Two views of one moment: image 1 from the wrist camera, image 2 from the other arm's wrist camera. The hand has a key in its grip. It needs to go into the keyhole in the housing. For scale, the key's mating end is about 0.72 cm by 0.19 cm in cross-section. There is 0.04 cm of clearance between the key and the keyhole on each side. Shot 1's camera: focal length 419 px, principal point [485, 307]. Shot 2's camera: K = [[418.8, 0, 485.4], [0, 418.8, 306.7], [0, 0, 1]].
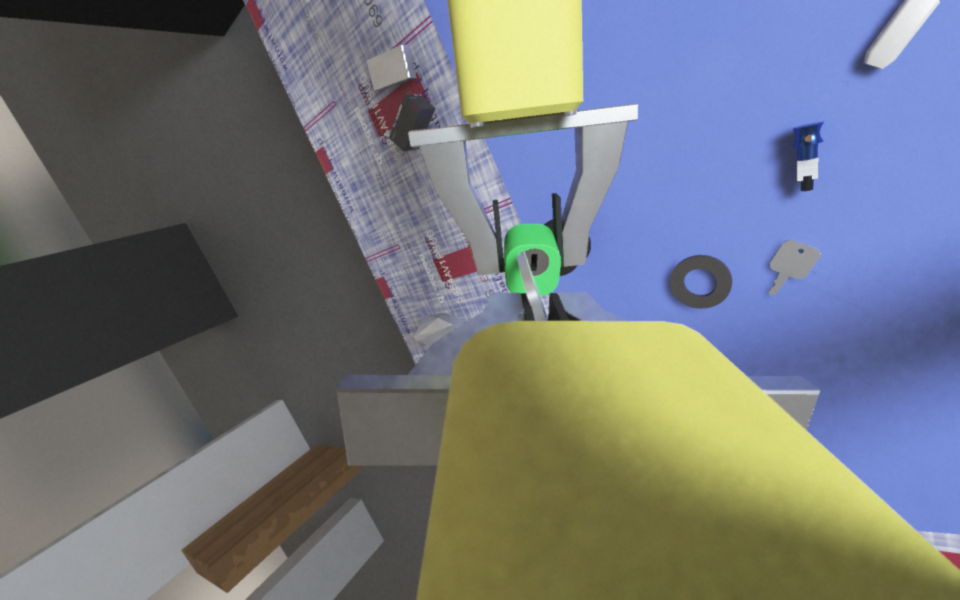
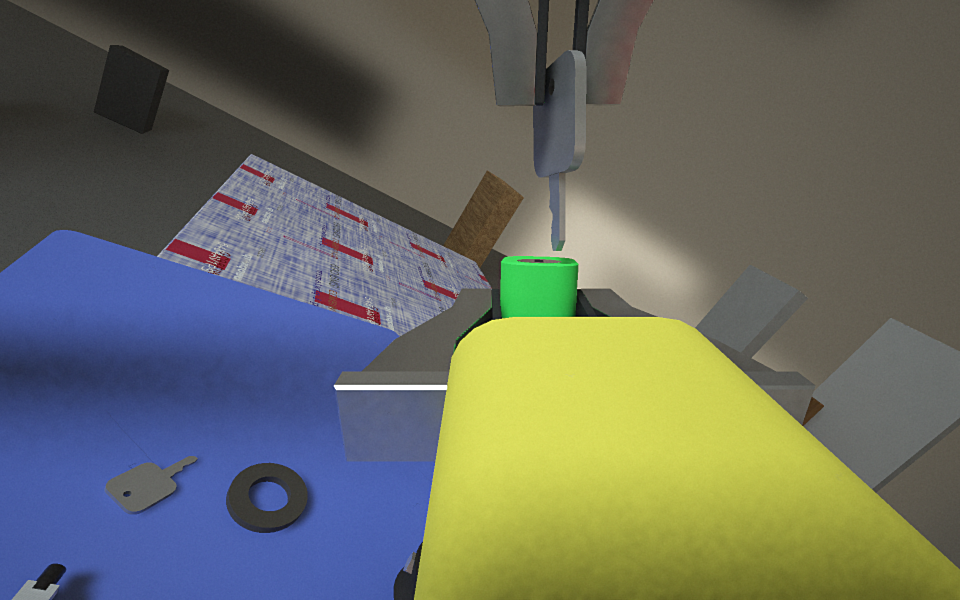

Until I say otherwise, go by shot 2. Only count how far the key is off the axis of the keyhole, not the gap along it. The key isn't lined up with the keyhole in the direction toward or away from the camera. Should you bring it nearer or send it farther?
Farther
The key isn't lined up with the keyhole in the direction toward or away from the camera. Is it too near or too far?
Too near
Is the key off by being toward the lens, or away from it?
Toward the lens, 4.9 mm.
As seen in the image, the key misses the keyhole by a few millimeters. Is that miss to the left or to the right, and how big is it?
To the right, 5.1 mm
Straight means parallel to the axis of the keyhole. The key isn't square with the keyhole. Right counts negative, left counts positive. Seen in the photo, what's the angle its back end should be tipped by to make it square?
-3°
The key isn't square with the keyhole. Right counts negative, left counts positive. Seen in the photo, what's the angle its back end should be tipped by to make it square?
-3°
